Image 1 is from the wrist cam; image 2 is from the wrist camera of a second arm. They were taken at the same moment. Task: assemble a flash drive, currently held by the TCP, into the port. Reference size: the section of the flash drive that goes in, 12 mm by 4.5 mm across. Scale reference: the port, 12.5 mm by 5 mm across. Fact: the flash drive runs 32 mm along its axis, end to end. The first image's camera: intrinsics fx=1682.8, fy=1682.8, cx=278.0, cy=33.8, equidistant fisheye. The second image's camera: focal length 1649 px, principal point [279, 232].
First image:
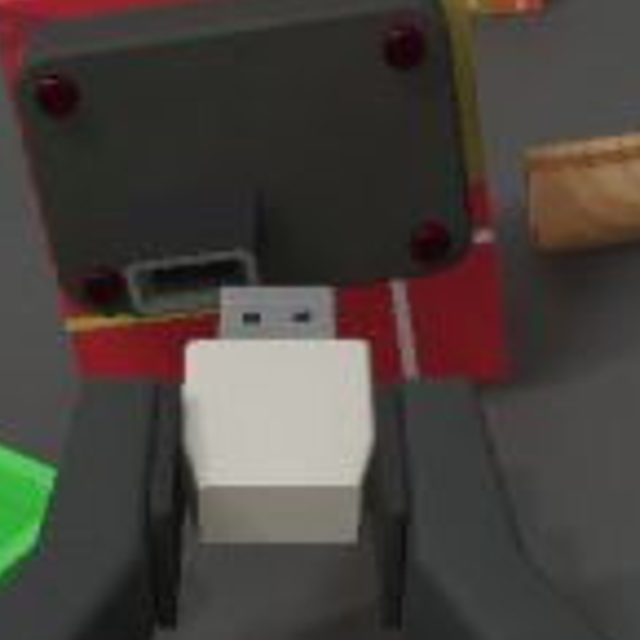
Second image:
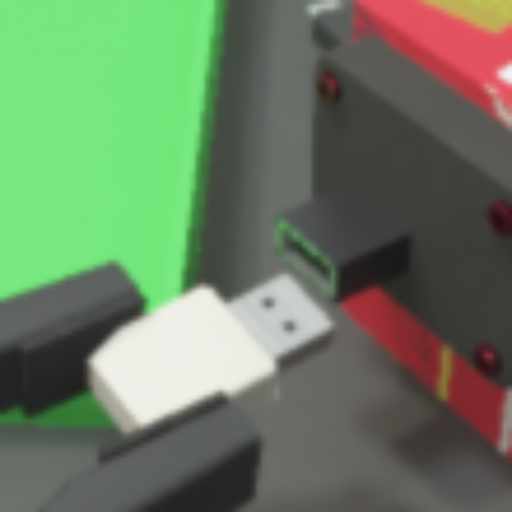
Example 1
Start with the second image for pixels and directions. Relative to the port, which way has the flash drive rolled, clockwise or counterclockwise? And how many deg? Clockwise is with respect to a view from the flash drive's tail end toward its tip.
9 degrees clockwise

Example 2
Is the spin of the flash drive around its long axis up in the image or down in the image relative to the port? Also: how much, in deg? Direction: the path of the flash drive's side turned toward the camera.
9 degrees down

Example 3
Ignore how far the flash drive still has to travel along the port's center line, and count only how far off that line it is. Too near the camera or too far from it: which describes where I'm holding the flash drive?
Too near the camera.

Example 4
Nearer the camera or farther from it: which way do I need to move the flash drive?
Farther from it.

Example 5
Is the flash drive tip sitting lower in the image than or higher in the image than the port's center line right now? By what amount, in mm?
6.8 mm lower

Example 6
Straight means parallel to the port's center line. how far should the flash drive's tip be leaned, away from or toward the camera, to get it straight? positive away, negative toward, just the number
+4°

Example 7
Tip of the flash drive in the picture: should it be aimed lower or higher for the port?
lower

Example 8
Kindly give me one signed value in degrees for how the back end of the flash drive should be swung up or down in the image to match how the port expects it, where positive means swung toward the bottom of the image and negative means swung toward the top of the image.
-3°
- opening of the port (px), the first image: [192, 282]
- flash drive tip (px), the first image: [276, 301]
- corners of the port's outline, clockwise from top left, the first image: [133, 270], [244, 256], [251, 293], [142, 307]
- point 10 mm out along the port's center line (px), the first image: [188, 332]
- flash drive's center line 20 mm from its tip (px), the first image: [278, 426]
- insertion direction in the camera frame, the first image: [0.00, -0.41, 0.91]
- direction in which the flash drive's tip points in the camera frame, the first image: [-0.01, -0.48, 0.87]
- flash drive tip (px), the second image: [310, 308]
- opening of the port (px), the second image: [305, 259]
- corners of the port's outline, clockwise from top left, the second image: [281, 225], [331, 268], [330, 294], [281, 251]
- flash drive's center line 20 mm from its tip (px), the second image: [194, 370]
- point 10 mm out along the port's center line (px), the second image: [250, 284]
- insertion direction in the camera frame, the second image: [0.82, -0.35, 0.46]
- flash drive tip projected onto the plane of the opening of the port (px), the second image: [344, 292]
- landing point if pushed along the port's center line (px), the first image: [277, 271]
